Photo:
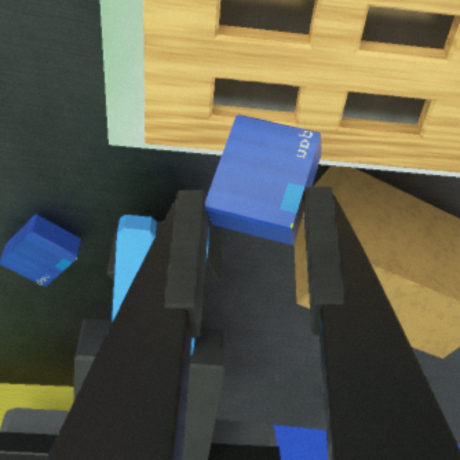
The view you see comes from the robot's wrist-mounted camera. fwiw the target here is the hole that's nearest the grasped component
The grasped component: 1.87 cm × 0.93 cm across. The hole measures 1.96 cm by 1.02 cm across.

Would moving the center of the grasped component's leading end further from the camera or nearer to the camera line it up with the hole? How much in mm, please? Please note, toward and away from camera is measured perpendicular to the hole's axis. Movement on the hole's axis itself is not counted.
further, 0.1 mm

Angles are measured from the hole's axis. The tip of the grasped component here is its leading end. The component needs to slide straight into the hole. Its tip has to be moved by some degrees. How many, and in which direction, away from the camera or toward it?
24 degrees, away from the camera.

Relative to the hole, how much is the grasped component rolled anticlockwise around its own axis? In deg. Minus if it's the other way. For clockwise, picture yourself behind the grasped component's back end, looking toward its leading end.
8

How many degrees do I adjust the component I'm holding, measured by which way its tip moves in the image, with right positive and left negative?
-17°

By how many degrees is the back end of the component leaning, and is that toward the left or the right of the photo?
17°, toward the left.

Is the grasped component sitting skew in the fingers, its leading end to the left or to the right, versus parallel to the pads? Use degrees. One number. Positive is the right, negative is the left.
18

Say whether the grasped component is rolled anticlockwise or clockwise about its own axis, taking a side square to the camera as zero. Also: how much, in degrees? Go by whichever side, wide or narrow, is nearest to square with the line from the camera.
anticlockwise, 13°

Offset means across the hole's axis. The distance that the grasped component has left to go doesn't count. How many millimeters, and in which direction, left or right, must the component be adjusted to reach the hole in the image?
5.4 mm, left

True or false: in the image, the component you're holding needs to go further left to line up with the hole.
True
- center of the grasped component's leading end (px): (280, 132)
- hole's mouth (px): (256, 103)
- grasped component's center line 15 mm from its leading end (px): (260, 193)
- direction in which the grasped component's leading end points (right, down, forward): [0.29, -0.91, 0.29]
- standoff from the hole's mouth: 11.2 mm
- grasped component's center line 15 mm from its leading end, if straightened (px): (281, 178)
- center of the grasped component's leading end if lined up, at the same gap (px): (255, 133)
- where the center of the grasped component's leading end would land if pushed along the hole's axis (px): (279, 102)
